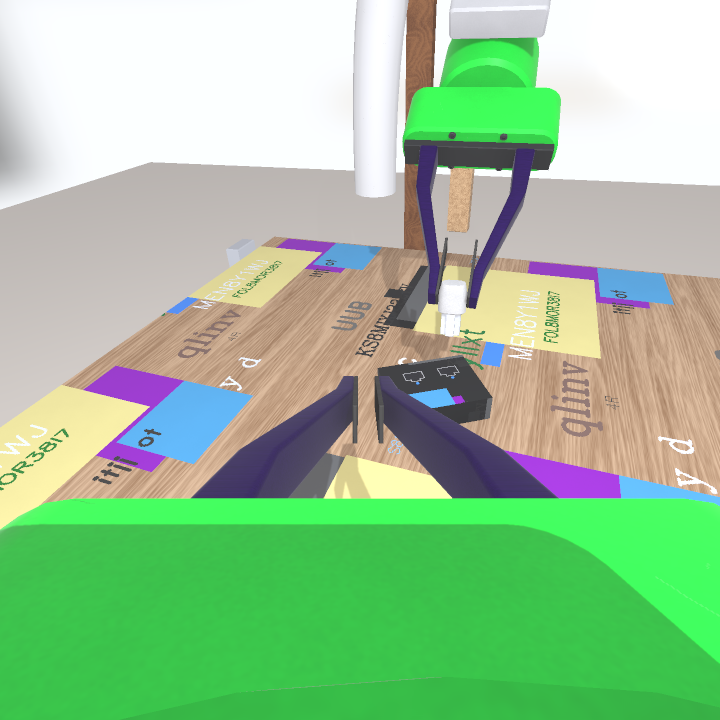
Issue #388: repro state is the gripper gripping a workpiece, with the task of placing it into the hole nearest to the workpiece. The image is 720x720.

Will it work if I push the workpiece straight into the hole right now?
No. Tilt the workpiece's rear end 6 deg towards the camera, pivoting on its leading end. Turn it 27 deg counterclockwise, as seen from its rear end. Move the workpiece 0.0005 m right and 0.0040 m towards the camera. Then slide it straight in.
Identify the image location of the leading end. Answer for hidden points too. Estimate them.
[450, 333]
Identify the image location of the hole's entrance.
[447, 370]
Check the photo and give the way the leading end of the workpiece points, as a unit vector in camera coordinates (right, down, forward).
[0.03, 0.88, 0.48]
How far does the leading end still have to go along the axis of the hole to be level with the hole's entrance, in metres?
0.0264 m
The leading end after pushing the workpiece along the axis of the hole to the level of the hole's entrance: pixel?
[447, 366]
